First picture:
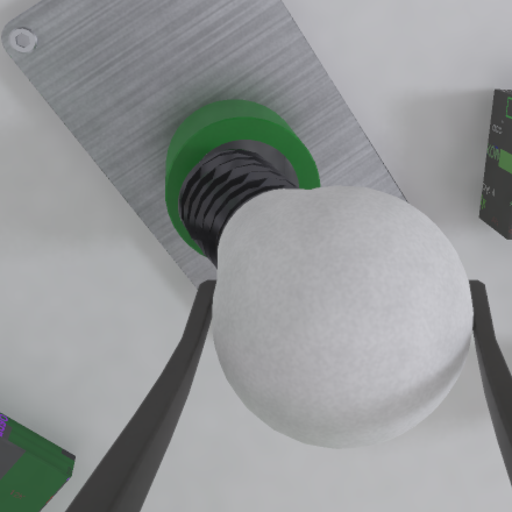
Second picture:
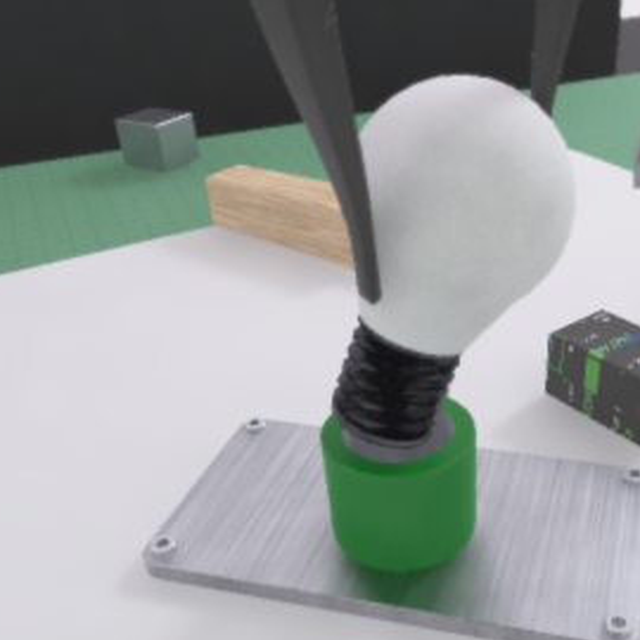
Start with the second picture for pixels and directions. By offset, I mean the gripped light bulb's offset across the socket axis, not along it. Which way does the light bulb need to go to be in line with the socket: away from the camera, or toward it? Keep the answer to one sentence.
It needs to go away from the camera.
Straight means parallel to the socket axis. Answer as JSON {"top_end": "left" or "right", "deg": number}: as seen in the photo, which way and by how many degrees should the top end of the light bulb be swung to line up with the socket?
{"top_end": "left", "deg": 21}
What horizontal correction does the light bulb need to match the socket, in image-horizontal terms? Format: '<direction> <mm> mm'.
right 4.2 mm
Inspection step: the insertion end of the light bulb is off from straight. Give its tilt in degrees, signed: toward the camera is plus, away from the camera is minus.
3°
